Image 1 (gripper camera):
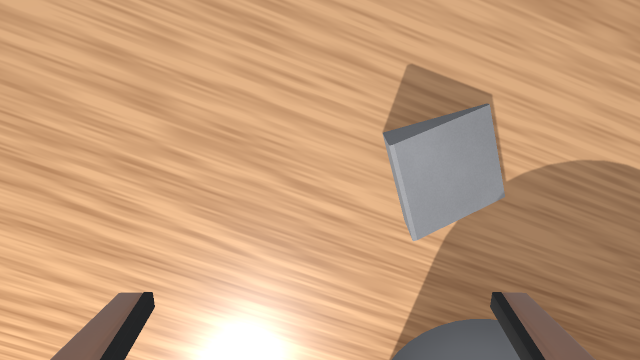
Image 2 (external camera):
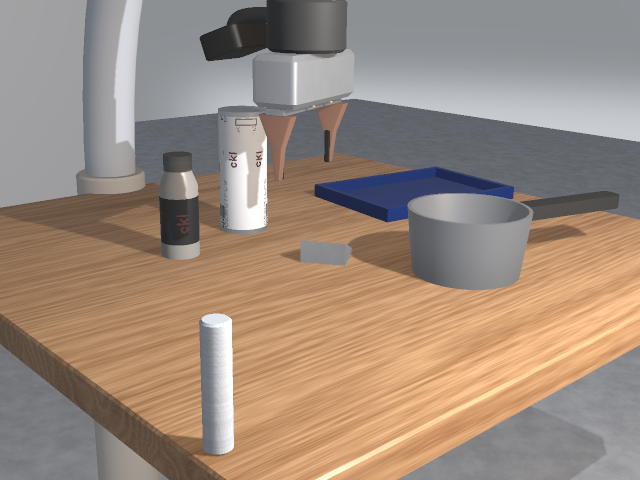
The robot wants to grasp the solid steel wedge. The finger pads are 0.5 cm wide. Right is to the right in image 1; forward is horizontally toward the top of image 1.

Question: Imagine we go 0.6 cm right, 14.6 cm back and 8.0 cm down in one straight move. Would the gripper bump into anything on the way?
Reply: Yes.
